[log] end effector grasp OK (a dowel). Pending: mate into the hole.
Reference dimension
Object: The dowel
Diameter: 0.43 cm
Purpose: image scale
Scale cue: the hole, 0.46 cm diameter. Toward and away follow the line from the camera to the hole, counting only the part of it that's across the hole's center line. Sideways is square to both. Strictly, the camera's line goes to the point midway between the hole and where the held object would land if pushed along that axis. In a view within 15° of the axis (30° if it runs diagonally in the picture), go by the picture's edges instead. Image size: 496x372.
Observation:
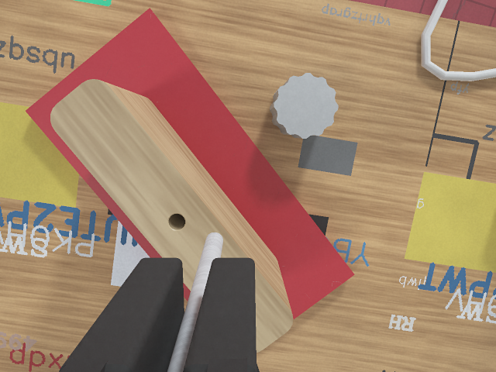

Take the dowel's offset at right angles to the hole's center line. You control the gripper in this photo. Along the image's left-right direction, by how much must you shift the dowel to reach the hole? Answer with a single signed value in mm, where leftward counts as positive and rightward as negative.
+11.0 mm

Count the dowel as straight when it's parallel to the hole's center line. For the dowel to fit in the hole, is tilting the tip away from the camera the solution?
Yes

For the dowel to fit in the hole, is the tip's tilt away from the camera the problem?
No

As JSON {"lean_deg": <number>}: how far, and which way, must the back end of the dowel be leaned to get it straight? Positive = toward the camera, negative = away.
{"lean_deg": 3}
